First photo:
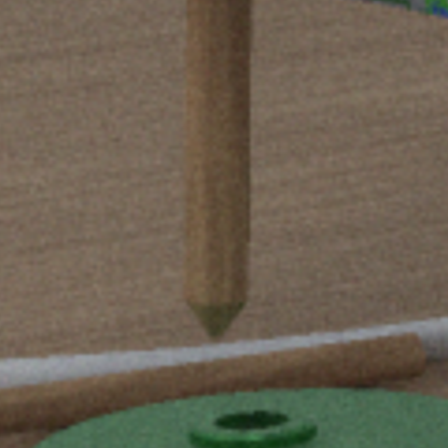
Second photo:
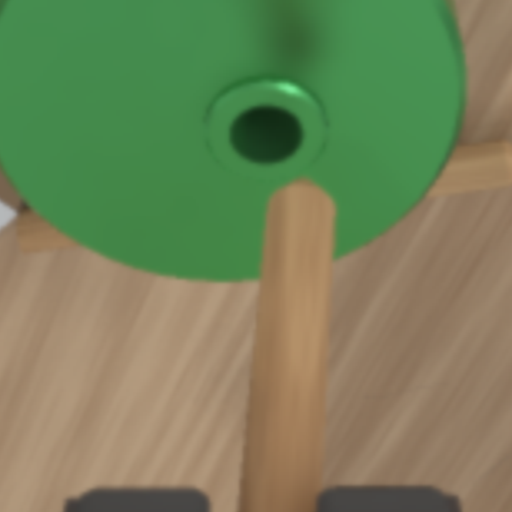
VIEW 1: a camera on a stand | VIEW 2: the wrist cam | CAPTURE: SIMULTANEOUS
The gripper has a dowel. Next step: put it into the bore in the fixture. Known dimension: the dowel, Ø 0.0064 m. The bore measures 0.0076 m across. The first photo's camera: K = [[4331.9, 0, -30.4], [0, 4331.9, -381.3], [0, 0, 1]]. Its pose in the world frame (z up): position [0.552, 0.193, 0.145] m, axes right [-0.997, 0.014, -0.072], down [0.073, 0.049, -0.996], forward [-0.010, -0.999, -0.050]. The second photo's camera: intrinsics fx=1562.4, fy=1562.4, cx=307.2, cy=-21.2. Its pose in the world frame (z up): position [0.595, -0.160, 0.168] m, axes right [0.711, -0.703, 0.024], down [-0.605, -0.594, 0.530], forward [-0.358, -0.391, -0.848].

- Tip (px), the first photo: (215, 336)
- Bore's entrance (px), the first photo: (251, 420)
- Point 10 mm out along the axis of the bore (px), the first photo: (244, 320)
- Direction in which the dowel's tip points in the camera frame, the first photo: [-0.01, 1.00, 0.07]
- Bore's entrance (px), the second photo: (266, 134)
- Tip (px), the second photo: (303, 182)
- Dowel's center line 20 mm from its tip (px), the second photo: (291, 338)
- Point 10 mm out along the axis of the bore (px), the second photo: (266, 199)
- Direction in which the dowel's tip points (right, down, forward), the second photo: [0.05, -0.56, 0.83]
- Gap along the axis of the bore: 8 mm
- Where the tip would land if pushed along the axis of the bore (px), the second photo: (301, 130)
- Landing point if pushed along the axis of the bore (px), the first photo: (221, 417)

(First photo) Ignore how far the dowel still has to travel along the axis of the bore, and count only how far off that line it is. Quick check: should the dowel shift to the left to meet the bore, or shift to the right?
It should shift to the right.

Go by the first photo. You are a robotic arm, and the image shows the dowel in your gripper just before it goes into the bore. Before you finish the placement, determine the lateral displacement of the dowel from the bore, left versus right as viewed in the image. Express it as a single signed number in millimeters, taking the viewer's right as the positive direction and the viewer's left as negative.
-3 mm

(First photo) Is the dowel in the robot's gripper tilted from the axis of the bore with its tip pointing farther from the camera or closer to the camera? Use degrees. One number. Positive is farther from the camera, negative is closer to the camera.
1.1

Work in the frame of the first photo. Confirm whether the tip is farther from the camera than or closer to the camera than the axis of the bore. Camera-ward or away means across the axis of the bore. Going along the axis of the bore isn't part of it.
Farther

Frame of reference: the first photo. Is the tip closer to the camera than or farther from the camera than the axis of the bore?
Farther

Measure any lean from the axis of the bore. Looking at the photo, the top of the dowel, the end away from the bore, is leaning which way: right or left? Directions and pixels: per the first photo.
right

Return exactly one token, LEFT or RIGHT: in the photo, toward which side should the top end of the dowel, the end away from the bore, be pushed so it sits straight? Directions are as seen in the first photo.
LEFT

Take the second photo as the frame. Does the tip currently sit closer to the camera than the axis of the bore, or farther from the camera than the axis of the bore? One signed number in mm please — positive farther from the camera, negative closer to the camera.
0
